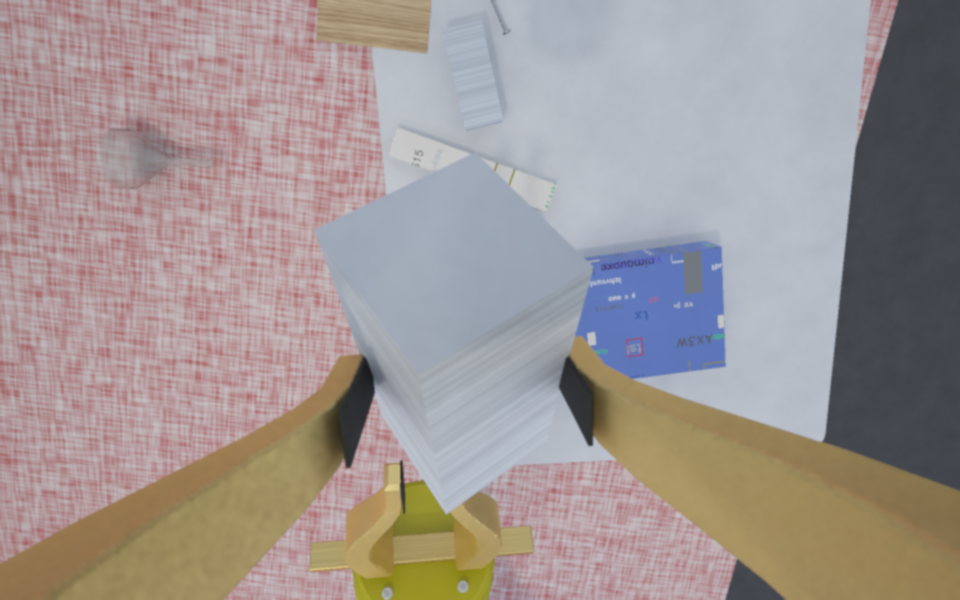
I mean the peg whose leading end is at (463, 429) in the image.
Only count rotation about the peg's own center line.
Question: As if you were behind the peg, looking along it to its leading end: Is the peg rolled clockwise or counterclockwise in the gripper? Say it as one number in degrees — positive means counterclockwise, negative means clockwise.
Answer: 30

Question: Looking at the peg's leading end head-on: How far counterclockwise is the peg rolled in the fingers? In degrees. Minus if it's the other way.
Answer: -30
